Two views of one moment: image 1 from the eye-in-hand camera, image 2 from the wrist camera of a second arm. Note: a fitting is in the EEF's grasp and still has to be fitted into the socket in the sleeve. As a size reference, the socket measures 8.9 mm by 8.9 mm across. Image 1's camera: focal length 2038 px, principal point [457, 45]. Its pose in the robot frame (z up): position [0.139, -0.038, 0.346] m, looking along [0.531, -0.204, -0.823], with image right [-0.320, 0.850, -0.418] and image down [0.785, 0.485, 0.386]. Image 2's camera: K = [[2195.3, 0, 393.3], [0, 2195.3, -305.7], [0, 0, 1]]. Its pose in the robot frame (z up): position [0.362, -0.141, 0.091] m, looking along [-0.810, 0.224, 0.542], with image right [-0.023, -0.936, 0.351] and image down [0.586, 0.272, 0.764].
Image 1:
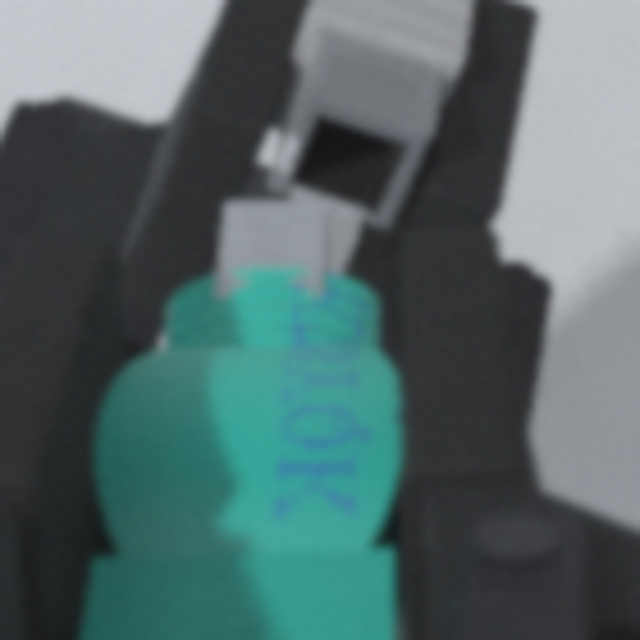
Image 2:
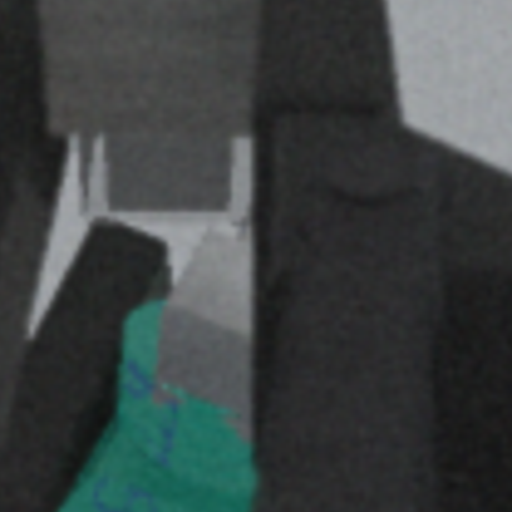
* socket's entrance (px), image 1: [348, 164]
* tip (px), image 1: [279, 238]
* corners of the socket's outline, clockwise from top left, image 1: [317, 112], [409, 144], [378, 214], [287, 183]
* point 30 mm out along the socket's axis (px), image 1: [299, 399]
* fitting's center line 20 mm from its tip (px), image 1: [267, 401]
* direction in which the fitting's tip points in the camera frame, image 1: [-0.03, -0.56, 0.83]
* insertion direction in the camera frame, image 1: [0.08, -0.57, 0.82]
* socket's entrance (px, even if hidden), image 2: [173, 167]
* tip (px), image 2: [235, 283]
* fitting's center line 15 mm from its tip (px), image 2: [221, 400]
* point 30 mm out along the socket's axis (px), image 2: [184, 428]
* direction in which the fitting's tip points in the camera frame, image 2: [0.12, -0.80, -0.59]
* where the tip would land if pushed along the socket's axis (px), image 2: [233, 173]
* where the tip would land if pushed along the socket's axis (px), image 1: [299, 152]
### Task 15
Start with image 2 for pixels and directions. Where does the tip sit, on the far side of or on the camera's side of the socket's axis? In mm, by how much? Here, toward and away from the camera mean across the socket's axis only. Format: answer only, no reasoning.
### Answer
1.0 mm to the camera's side
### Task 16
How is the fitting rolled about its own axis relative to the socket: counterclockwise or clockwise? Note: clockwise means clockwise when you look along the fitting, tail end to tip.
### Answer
counterclockwise
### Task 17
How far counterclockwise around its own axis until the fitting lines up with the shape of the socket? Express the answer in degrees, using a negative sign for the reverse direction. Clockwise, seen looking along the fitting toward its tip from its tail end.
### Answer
-20.9
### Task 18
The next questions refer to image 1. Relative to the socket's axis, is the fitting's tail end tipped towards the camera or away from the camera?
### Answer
towards
